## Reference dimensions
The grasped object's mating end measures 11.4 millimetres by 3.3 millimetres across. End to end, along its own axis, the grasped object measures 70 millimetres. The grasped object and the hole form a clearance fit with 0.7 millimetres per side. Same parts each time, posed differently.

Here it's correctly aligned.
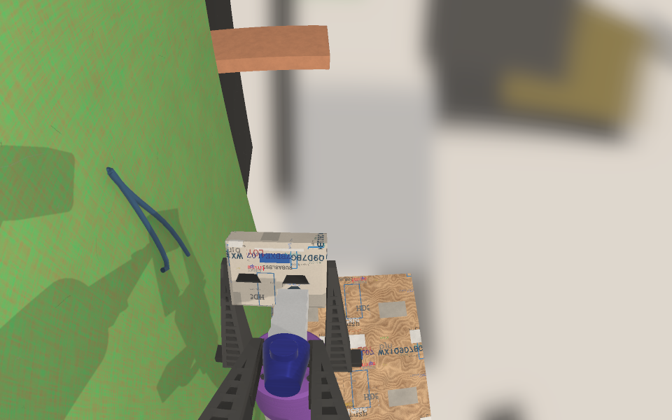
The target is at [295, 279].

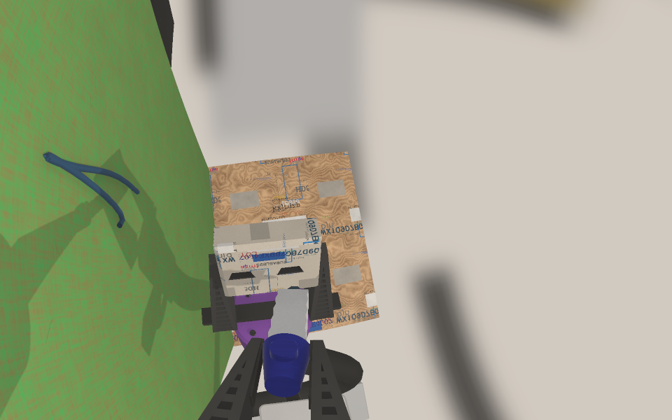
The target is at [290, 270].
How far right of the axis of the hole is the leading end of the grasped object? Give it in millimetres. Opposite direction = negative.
+0.4
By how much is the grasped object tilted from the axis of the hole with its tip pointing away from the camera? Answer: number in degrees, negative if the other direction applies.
+24
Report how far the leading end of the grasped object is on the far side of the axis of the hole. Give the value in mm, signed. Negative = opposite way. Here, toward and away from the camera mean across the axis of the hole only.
+1.7
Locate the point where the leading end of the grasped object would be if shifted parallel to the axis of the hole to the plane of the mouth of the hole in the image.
[291, 272]
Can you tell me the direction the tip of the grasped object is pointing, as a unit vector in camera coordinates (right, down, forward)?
[-0.04, -0.29, 0.96]

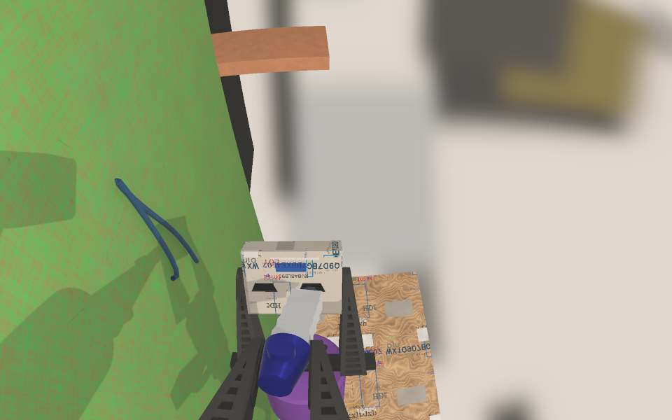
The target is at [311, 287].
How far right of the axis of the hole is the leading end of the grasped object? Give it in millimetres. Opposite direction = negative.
-0.2
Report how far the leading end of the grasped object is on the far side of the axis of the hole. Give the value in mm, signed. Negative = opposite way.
-4.9
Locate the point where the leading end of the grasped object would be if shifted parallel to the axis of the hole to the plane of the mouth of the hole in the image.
[311, 279]
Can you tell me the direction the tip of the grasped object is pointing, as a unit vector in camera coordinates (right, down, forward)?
[0.12, -0.29, 0.95]

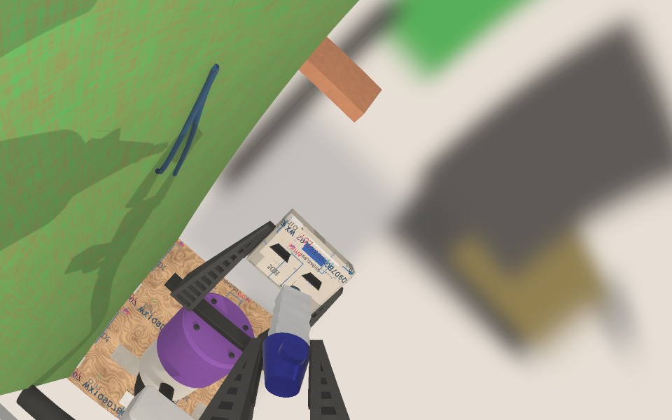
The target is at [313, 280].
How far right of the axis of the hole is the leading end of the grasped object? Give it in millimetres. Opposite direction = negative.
-10.1
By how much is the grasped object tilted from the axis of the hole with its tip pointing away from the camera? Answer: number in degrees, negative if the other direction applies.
-6
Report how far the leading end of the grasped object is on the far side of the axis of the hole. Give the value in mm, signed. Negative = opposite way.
-8.4
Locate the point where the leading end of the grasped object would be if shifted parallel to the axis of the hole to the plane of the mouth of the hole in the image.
[296, 266]
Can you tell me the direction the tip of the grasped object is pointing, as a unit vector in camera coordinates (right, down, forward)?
[-0.04, -0.29, 0.96]

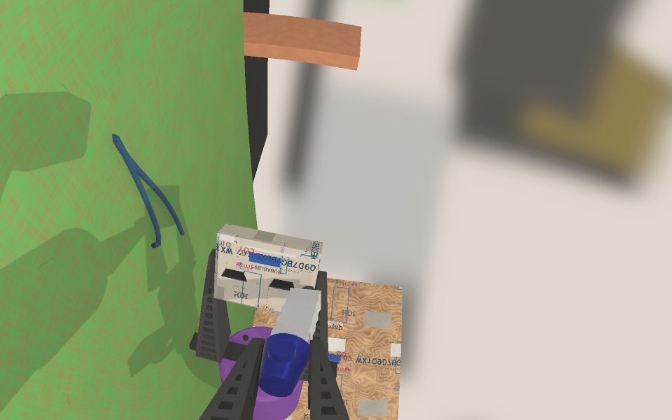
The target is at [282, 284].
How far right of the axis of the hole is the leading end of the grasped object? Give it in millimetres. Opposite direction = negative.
+13.6
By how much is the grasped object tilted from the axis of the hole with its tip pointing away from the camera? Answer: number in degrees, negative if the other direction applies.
-1
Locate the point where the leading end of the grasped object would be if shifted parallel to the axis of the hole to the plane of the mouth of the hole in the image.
[309, 286]
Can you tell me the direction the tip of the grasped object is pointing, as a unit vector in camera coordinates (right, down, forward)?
[0.10, -0.30, 0.95]

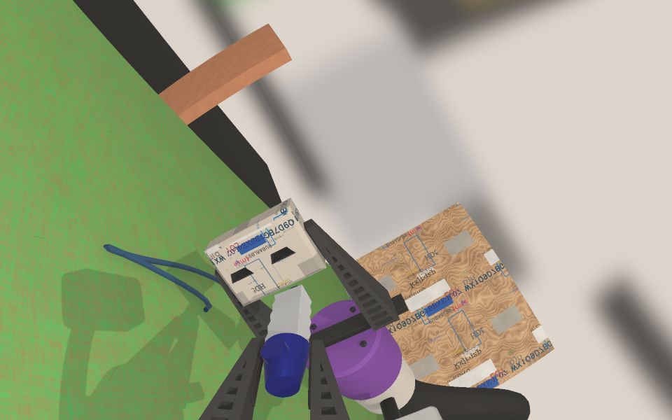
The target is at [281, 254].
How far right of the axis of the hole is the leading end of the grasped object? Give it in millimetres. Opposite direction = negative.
+9.0
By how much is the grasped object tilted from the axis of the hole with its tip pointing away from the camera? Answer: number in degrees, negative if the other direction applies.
+1
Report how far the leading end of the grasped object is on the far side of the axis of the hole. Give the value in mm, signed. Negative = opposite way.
+12.8
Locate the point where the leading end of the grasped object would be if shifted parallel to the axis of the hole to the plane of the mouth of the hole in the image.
[295, 277]
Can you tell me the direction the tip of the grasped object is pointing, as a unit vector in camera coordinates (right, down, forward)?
[-0.04, -0.29, 0.96]

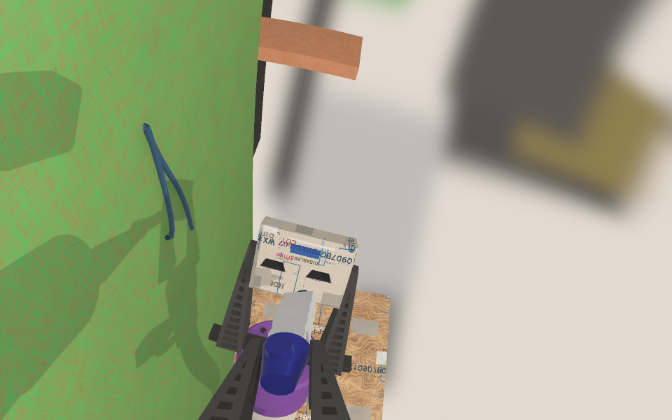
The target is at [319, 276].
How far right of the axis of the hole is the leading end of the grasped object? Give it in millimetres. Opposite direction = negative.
-7.6
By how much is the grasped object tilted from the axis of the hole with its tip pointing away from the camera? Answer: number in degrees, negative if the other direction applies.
+1
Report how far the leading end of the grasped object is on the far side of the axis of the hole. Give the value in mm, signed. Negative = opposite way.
+2.4
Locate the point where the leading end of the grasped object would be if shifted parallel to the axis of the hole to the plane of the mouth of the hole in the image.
[305, 278]
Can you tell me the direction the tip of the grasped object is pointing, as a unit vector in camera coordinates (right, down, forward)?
[0.04, -0.25, 0.97]

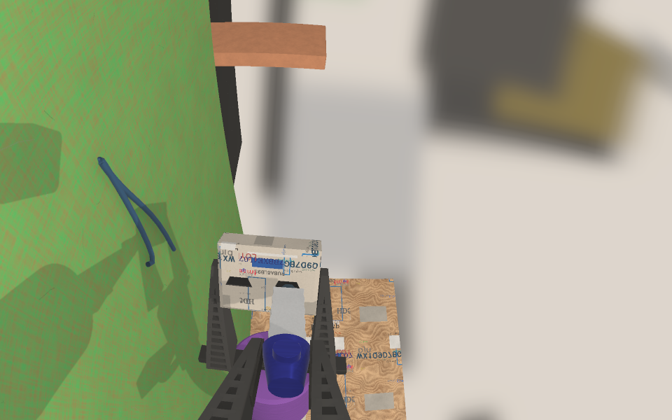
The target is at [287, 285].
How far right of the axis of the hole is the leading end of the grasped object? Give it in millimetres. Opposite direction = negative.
+0.6
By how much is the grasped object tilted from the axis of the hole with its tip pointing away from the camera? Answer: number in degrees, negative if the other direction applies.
-1
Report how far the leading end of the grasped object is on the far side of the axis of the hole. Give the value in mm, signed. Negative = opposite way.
-2.8
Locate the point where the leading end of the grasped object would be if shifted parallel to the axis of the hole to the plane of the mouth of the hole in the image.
[289, 281]
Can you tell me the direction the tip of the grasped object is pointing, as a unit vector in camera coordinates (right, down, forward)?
[-0.10, -0.32, 0.94]
